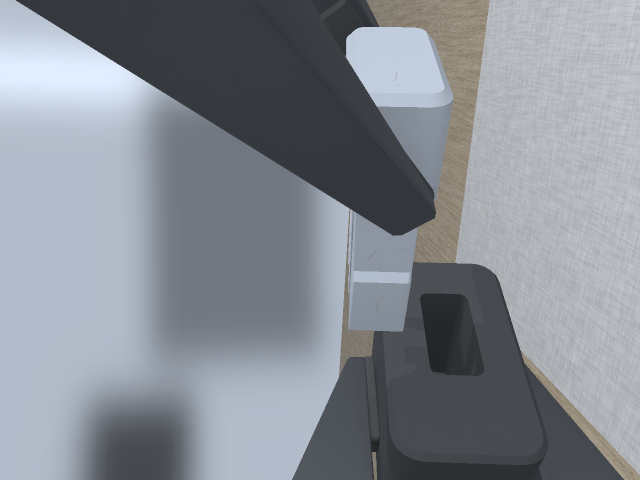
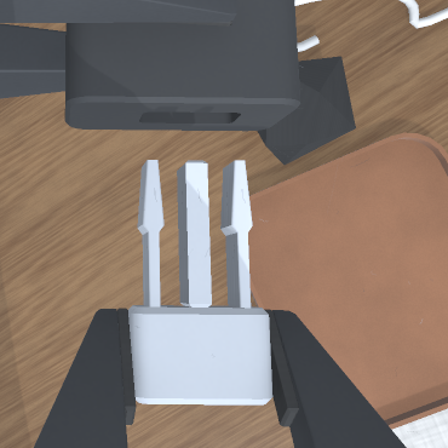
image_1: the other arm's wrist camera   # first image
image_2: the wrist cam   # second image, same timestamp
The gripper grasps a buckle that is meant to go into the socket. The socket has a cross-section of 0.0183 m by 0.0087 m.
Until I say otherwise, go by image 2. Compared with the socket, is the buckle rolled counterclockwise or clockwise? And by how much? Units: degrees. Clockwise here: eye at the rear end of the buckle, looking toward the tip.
0°

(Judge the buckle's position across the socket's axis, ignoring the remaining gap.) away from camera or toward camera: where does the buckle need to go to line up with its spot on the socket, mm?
away from camera, 14.1 mm

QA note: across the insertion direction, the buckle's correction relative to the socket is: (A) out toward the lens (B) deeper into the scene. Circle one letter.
B

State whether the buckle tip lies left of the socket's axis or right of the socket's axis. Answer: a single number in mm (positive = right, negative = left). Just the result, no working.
0.2
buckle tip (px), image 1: (373, 292)
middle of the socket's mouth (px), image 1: (450, 331)
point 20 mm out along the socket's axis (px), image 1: (470, 241)
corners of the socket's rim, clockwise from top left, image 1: (419, 293), (466, 294), (486, 376), (431, 374)
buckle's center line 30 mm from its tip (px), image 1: (389, 115)
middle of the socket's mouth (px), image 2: (188, 118)
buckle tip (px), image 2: (191, 164)
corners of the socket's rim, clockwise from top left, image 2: (143, 111), (243, 112), (231, 123), (138, 122)
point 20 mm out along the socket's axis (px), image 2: (191, 223)
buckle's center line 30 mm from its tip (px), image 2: (196, 350)
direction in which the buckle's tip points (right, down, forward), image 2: [0.01, -0.98, 0.18]
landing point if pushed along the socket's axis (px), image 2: (189, 98)
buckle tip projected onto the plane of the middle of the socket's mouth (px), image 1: (369, 340)

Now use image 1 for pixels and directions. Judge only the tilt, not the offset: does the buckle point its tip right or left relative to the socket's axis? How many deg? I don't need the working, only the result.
0°

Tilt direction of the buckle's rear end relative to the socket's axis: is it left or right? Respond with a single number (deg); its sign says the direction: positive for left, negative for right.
0
